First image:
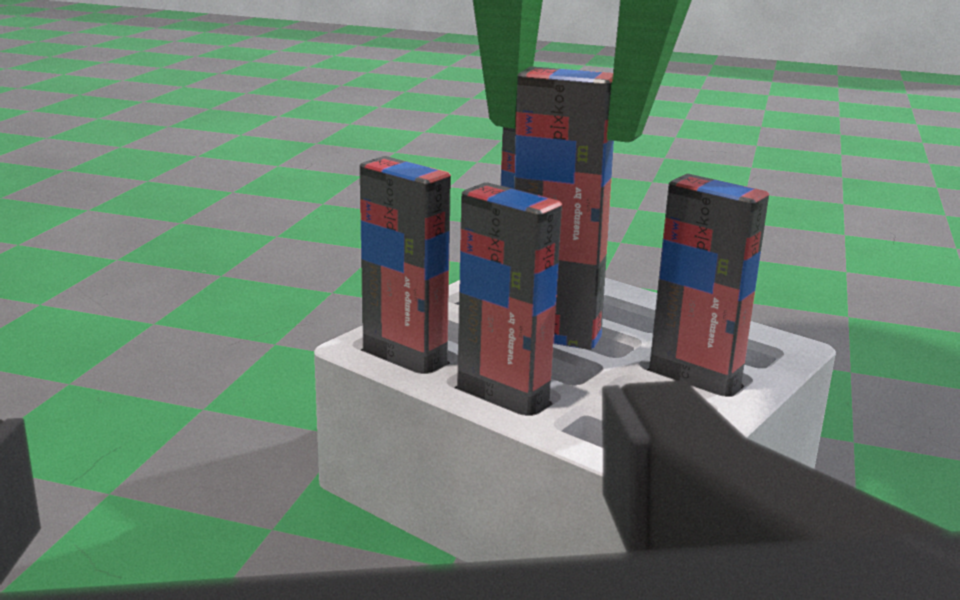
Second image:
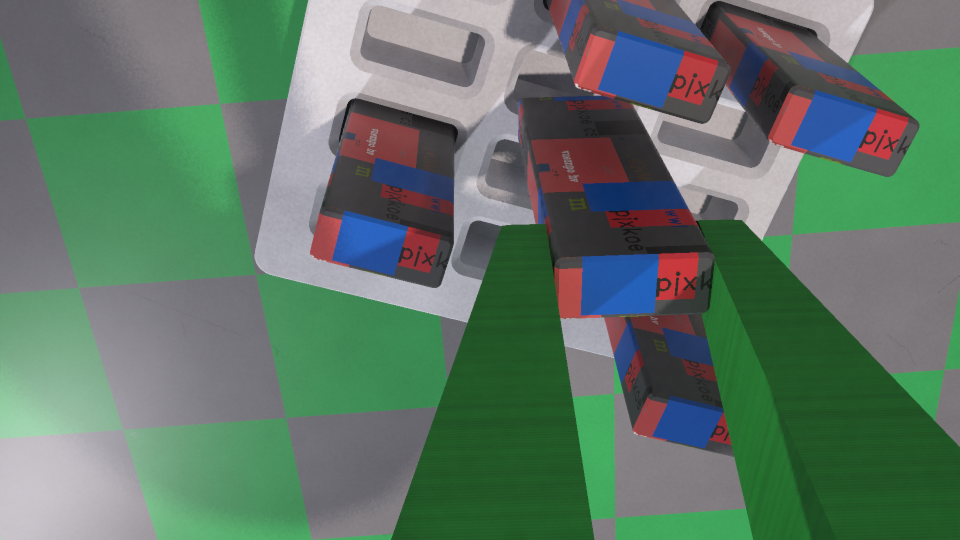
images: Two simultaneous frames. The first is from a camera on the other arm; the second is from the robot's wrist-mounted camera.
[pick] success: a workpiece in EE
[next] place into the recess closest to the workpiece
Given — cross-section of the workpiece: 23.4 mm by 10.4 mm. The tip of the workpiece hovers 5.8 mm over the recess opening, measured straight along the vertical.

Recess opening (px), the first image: (548, 361)
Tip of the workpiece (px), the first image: (556, 336)
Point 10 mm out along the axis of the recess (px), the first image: (550, 327)
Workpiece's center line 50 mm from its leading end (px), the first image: (564, 158)
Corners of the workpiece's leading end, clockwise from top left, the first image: (522, 324), (599, 336), (591, 350), (512, 337)
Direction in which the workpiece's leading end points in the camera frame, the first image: [-0.01, 0.92, 0.40]
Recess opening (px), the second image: (574, 93)
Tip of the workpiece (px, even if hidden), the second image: (573, 119)
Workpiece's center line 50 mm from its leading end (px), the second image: (610, 223)
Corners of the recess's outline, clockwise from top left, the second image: (527, 50), (638, 83), (619, 133), (510, 103)
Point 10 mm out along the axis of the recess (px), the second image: (579, 108)
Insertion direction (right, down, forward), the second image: [-0.03, -0.48, 0.88]
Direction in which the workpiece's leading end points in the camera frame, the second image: [-0.05, -0.48, 0.88]
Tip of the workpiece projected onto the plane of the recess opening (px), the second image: (570, 110)
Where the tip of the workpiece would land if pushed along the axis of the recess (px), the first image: (554, 355)

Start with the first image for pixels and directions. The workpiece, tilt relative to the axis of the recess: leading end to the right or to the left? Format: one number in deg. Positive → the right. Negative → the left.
1.0

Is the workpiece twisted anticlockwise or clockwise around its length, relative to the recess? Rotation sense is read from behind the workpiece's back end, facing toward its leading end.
Anticlockwise

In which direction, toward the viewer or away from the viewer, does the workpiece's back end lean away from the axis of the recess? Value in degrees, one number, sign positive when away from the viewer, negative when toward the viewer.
0.4

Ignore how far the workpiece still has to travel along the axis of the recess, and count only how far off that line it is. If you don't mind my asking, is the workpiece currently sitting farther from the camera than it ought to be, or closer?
farther

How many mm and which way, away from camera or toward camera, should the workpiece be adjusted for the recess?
3 mm toward the camera.

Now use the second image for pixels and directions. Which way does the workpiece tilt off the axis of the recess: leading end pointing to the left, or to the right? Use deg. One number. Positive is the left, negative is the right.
1.0
